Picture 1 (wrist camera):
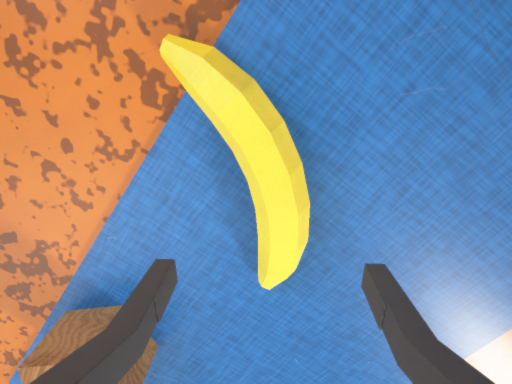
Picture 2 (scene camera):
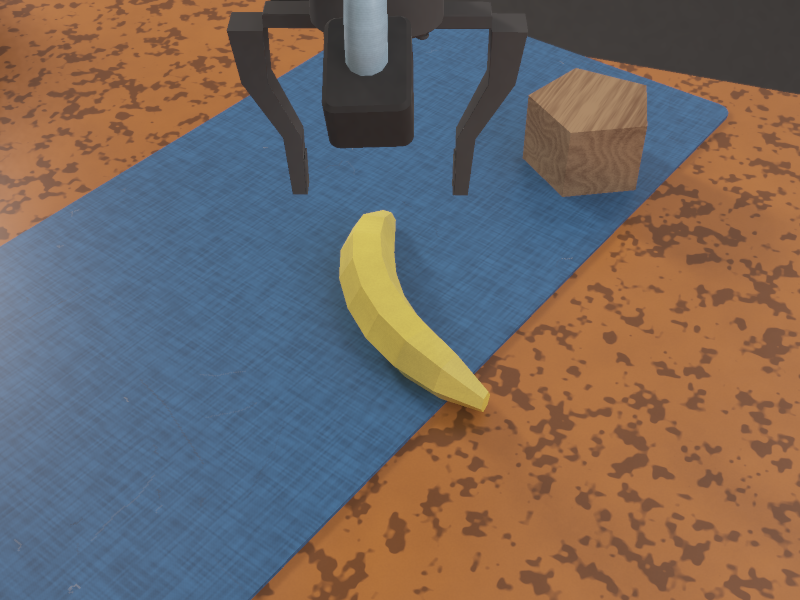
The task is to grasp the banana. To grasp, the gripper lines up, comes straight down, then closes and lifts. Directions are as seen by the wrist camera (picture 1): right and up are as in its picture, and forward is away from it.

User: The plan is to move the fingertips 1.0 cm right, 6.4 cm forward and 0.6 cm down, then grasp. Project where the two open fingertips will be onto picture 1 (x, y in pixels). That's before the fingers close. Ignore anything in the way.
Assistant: [225, 250] and [339, 252]

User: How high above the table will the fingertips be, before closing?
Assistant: 0.4 cm

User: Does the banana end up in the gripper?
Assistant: Yes.

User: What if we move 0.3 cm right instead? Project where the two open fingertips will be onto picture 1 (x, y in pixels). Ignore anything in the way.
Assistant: [184, 270] and [371, 274]

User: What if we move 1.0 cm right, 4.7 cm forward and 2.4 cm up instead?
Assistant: [221, 197] and [347, 198]

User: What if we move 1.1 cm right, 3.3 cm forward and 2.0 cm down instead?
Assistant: [220, 294] and [361, 298]

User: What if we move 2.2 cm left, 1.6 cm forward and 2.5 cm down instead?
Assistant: [131, 321] and [290, 327]

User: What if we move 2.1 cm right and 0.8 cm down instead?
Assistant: [238, 293] and [426, 298]

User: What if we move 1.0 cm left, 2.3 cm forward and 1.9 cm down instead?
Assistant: [167, 300] and [318, 304]

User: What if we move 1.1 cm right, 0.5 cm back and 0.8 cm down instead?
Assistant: [206, 299] and [404, 305]
